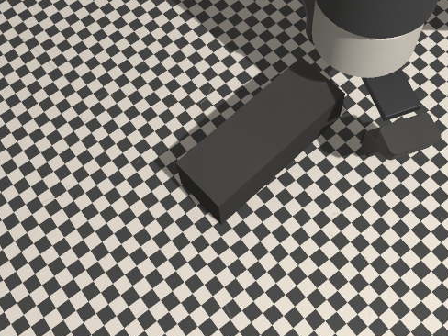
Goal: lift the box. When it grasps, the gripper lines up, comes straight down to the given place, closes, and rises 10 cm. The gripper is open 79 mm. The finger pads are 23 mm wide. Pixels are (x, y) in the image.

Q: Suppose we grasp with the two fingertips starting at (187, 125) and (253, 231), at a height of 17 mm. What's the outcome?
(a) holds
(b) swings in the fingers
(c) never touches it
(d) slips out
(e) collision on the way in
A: a
